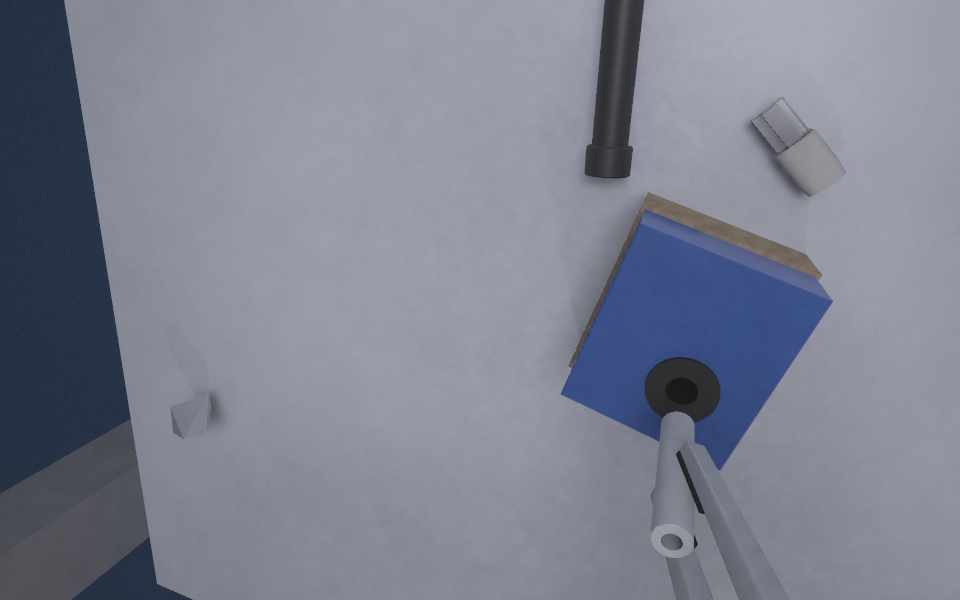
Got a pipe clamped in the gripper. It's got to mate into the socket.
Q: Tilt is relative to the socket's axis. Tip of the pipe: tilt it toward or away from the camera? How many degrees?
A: Away, 2°
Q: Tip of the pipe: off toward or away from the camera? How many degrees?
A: Toward, 2°
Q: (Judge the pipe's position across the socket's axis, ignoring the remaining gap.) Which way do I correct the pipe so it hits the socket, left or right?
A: right
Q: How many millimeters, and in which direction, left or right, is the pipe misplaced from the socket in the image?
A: 1 mm, left
